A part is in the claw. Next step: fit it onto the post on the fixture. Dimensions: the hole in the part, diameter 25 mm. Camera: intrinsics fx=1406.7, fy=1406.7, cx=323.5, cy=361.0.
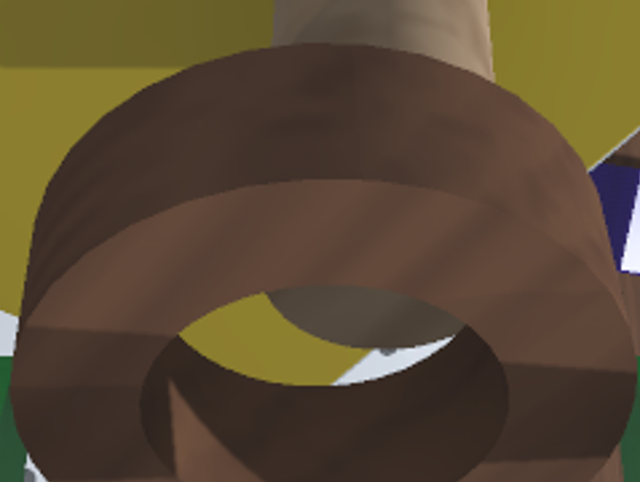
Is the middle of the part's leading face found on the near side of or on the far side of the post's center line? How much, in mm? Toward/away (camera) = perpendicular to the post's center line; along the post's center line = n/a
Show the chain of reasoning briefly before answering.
Leading end at [320, 276], post at [385, 273]
Gap along the axis ≈ 1.8 mm
Pushed straight on, it lands at [320, 257]
Its miss has a component of 15.7 px to the near side
Scale that way ≈ 8.78 px/mm
Offset = 15.7 / 8.78 = 1.8 mm
Final answer: Near side, 1.8 mm

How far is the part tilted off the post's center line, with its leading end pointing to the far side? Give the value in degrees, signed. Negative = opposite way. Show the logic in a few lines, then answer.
Leading end at [320, 276]
10 mm back along its center line: [323, 378]
If it were straight, that would be at [317, 385]
The difference has a component of 6.0 px to the near side
At about 8.57 px/mm, that's 6.0 / 8.57 = 0.7 mm
Its back end leans asin(0.7 / 10) = 4° that way, so its leading end points to the far side
Final answer: 4

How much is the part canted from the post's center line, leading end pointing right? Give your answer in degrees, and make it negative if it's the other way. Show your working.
Leading end at [320, 276]
10 mm back along its center line: [323, 378]
If it were straight, that would be at [317, 385]
The difference has a component of 6.0 px right
At about 14.38 px/mm, that's 6.0 / 14.38 = 0.4 mm
Its back end leans asin(0.4 / 10) = 2° that way, so its leading end points left
Final answer: -2

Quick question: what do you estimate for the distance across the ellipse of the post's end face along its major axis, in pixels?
250 px

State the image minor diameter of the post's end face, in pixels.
164 px

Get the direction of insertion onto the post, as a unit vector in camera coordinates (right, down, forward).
[0.01, -0.79, 0.61]

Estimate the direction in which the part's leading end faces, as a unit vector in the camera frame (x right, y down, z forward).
[-0.03, -0.75, 0.66]
